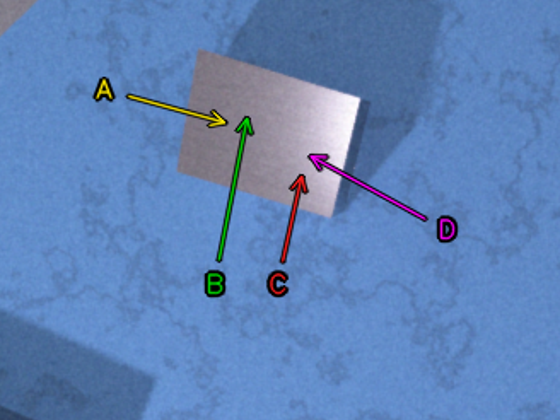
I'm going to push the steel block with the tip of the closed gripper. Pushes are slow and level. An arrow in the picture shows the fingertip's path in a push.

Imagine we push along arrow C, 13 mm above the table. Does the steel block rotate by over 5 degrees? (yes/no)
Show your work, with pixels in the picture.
The push goes from [282, 261] to [301, 176].
In the picture, it goes mostly up.
The center of mass is at [276, 135].
The push's line passes right of the center of mass.
Pushing up, right of the center of mass, turns it counterclockwise.
Answer: yes
